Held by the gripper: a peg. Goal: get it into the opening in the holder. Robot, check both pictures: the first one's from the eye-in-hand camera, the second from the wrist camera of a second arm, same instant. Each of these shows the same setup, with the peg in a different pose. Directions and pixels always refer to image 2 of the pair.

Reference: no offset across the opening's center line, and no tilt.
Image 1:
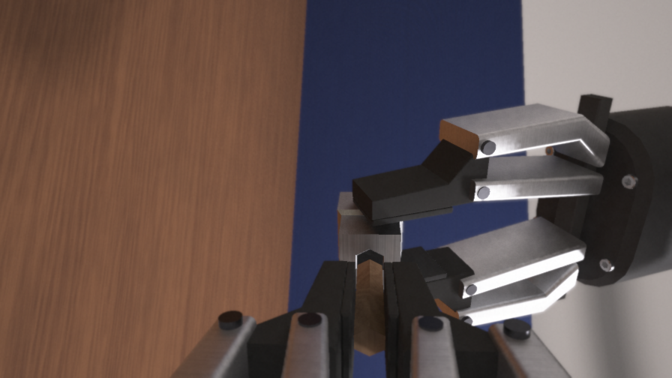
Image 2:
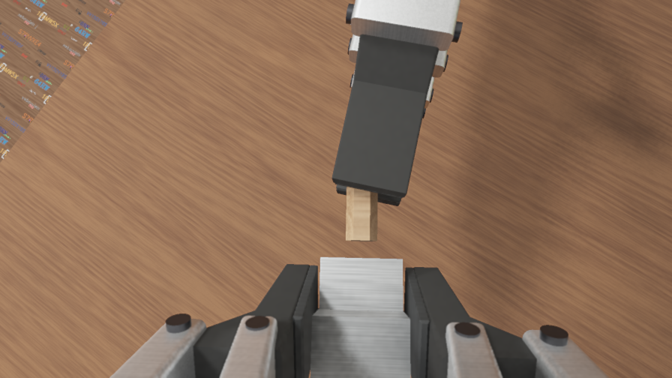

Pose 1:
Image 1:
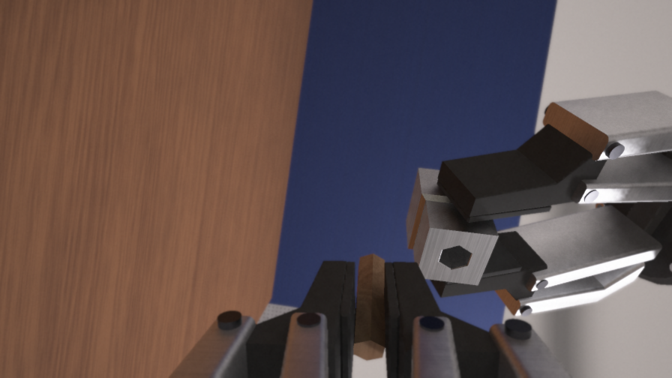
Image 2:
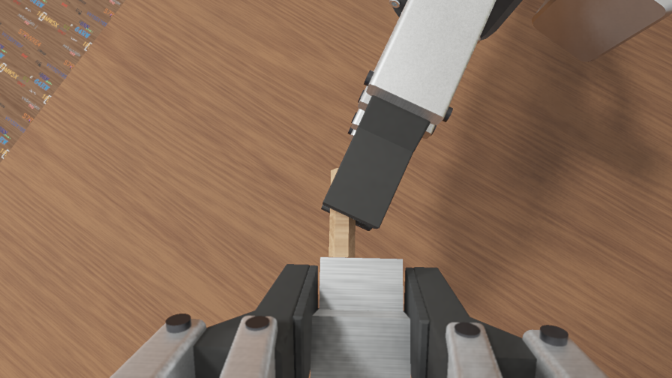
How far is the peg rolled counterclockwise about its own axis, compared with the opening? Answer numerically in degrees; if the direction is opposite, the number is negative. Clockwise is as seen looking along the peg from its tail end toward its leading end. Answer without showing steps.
1

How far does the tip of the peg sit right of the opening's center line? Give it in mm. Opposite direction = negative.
-5.9

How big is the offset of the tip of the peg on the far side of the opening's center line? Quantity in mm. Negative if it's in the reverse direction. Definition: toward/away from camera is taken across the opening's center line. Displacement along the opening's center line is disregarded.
24.1
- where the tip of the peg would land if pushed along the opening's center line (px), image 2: (341, 257)

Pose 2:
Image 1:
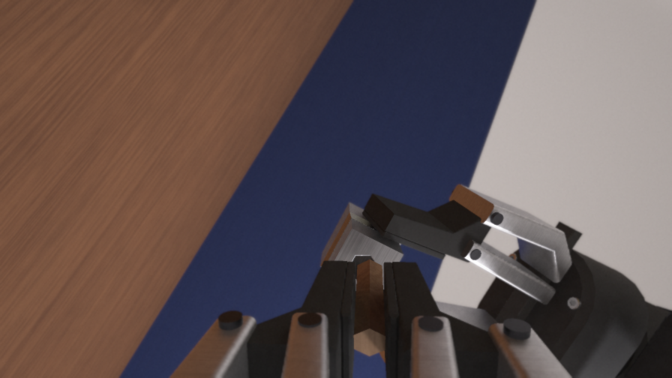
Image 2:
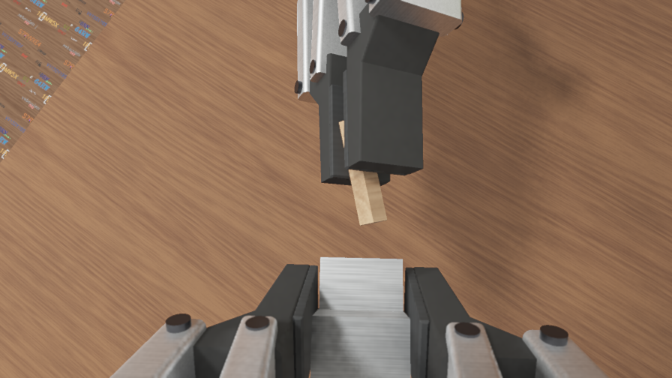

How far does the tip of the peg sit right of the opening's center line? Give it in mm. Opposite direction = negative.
3.3
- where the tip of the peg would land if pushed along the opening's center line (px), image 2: (373, 258)

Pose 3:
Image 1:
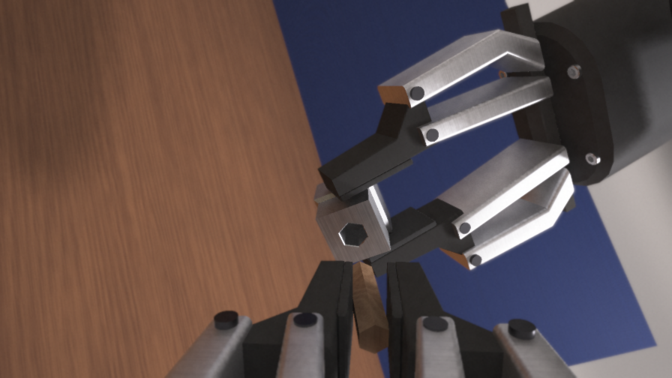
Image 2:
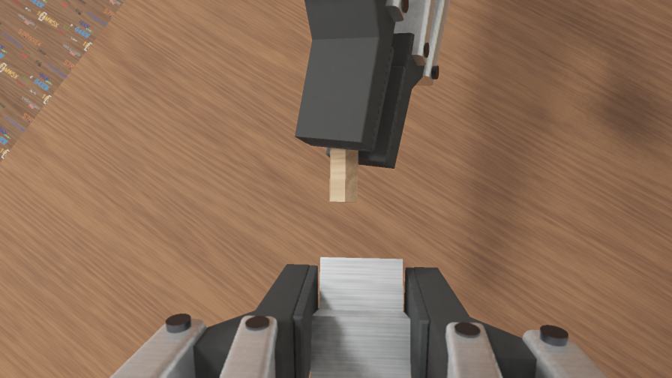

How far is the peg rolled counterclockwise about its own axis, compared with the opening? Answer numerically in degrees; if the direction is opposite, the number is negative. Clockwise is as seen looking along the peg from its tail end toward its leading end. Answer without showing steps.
-22

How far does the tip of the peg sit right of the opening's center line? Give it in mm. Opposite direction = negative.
-5.2

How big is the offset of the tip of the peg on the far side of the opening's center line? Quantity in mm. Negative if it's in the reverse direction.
0.2
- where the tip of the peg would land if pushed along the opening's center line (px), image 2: (342, 257)

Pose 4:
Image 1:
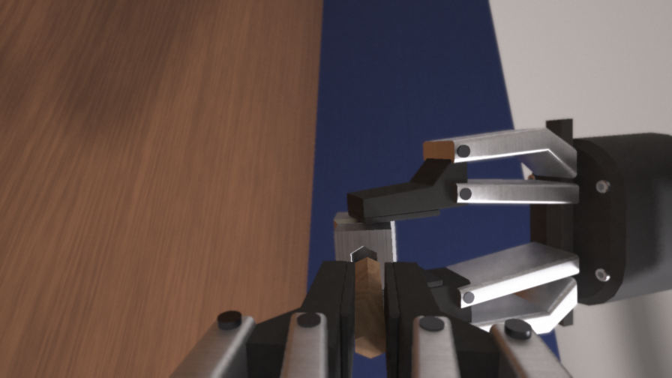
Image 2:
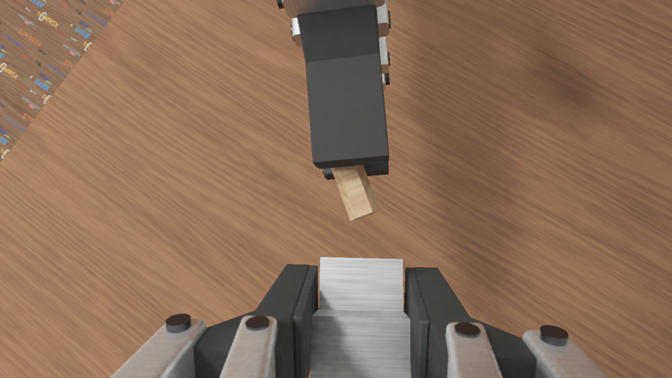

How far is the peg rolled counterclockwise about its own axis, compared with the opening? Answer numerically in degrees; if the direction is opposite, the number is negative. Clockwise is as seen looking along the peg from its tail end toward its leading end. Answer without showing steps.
-3

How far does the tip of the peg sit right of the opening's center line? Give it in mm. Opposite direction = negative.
1.0

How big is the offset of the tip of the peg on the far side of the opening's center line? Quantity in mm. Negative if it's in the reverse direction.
-1.4
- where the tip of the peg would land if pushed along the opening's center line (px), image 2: (364, 258)

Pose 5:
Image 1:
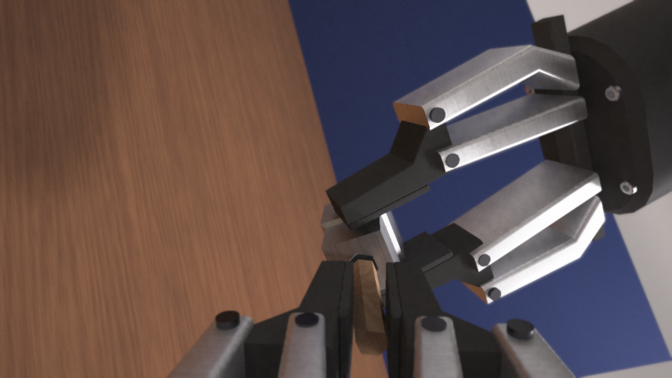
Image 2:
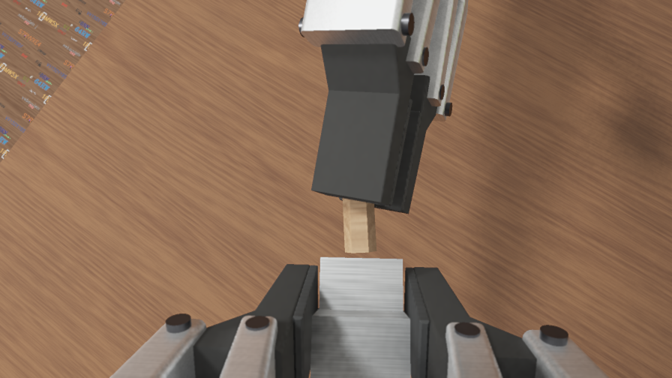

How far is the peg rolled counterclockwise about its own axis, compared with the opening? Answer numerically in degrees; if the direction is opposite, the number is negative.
-1

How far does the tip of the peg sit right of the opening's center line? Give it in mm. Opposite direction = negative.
-0.2

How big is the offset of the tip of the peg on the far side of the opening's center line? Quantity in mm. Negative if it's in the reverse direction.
-0.1
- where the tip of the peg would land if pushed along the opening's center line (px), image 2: (360, 258)
